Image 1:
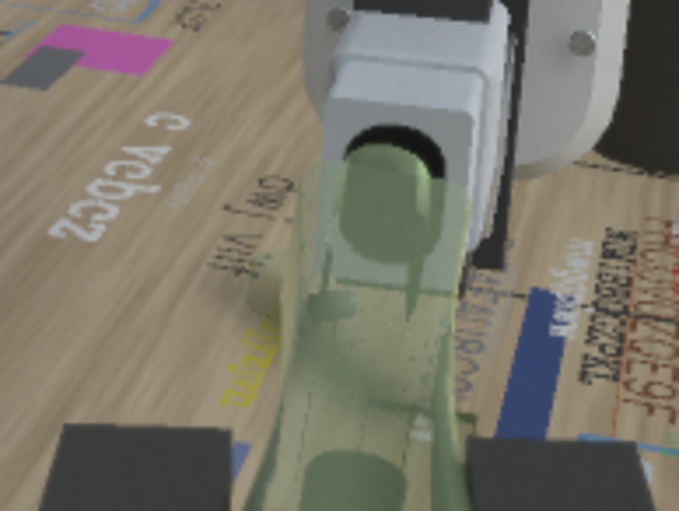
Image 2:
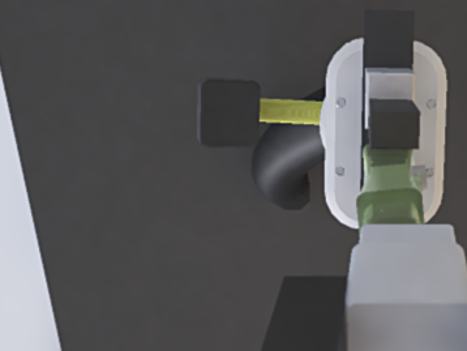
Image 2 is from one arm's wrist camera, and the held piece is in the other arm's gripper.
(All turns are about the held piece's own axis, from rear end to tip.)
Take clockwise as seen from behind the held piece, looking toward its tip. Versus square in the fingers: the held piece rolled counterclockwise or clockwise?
Clockwise
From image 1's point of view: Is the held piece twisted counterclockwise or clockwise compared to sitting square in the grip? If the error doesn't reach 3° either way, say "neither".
Clockwise
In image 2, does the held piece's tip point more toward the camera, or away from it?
Toward
